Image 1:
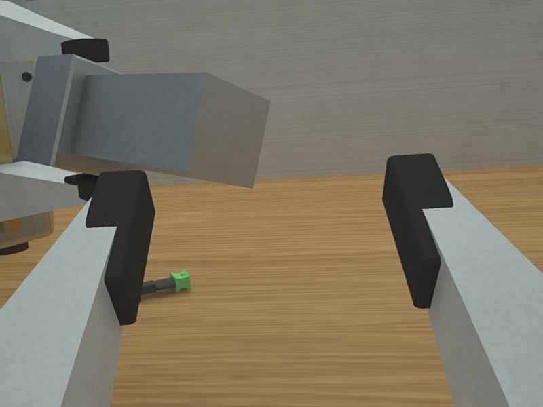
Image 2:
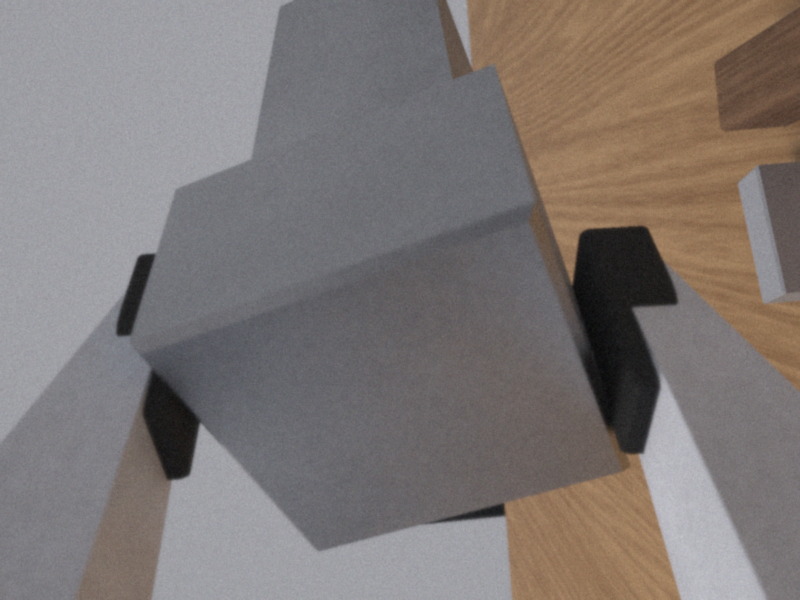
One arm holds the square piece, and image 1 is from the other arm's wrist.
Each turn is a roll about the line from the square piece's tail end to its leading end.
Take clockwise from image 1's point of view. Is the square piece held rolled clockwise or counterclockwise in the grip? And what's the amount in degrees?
20° clockwise
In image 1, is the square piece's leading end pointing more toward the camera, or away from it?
Toward
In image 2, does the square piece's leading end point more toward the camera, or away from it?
Away
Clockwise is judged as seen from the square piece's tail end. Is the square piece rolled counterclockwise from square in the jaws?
Yes
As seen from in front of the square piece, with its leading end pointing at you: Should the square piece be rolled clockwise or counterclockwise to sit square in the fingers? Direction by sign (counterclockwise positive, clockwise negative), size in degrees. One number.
20
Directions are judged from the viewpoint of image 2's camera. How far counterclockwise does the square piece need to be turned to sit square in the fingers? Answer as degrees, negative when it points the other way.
-20
